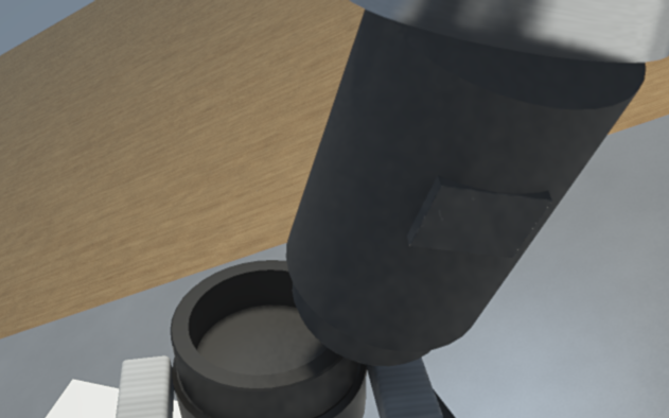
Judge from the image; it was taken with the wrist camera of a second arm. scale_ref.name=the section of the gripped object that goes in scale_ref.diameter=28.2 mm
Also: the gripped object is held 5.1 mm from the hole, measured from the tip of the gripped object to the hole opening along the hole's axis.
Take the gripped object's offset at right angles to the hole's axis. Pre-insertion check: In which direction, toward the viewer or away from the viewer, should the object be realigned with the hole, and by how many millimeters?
Away from the viewer, 2.9 mm
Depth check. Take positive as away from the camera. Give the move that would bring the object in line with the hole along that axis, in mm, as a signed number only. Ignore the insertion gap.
+2.9
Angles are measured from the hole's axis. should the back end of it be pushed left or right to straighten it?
left
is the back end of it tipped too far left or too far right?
right
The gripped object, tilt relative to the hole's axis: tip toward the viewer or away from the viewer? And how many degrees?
8.4° away
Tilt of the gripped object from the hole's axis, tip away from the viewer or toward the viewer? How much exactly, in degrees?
8.4° away
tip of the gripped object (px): [367, 304]
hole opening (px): [263, 318]
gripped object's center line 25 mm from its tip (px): [418, 202]
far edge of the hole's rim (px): [264, 269]
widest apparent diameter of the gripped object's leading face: 151 px
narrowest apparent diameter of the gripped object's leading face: 108 px
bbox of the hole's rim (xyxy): [188, 269, 340, 374]
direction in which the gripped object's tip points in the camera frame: [-0.19, 0.60, 0.78]
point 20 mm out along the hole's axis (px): [254, 232]
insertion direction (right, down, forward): [0.09, 0.72, 0.69]
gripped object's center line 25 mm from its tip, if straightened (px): [369, 185]
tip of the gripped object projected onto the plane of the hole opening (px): [366, 324]
